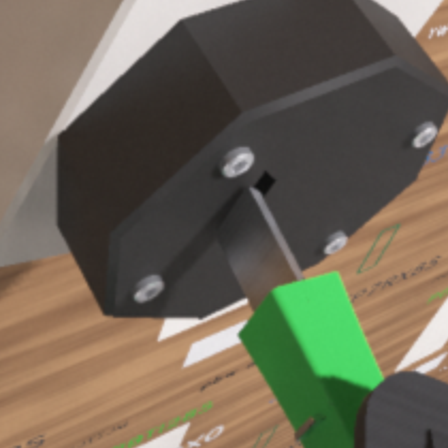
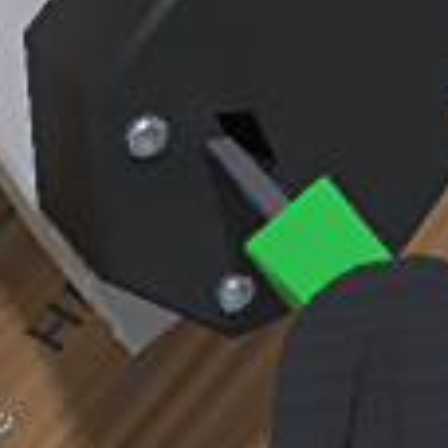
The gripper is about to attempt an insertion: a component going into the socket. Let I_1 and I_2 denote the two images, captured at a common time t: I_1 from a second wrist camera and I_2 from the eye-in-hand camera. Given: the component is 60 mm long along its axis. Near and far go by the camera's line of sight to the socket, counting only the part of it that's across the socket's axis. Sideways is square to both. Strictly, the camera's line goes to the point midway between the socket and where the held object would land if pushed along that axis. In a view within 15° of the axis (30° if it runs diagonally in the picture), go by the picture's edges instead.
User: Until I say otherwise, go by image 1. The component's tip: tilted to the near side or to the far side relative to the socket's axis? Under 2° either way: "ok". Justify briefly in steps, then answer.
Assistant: If it were straight, the component would be seen about 66° from end-on
It's seen about 66° from end-on
Its rear end leans 66 - 66 = 0°
=> ok
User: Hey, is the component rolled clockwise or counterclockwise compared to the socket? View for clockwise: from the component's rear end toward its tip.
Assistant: counterclockwise
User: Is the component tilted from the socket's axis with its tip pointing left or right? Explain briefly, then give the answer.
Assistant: Tip at [238, 208]
30 mm back along its center line: [332, 391]
If it were straight, that would be at [347, 382]
The difference has a component of 17.3 px left
At about 7.64 px/mm, that's 17.3 / 7.64 = 2.3 mm
Its rear end leans asin(2.3 / 30) = 4° that way, so its tip points right
=> right
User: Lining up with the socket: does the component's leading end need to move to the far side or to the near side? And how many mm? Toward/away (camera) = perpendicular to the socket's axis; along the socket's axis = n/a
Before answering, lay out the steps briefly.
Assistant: Image 1: tip at [238, 208], socket at [251, 202]
Image 2: tip at [235, 163], socket at [251, 147]
Let g be the gap along the axis, d the offset away from image 1's camera, and s the offset to the right in image 1
s ≈ -1.9 mm
In image 1 it looks -0.3 mm out along the axis: 0.92 g + 0.4 d = -0.3
In image 2 it looks 2.6 mm across the axis (down is positive): -0.49 d - 0.87 s = 2.6
Solving: g = 0.5 mm, d = -1.9 mm
=> far side, 1.9 mm
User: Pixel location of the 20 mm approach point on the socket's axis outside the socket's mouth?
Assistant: [320, 313]
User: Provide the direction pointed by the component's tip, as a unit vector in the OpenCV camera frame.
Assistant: [-0.48, -0.76, 0.45]
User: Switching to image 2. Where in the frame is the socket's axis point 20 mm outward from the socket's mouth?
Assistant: [346, 229]
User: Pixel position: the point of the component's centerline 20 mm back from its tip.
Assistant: [324, 260]
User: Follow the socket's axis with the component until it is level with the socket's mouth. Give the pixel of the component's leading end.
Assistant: [233, 161]
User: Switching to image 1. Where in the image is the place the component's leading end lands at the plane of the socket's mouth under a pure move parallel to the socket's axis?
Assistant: [237, 205]
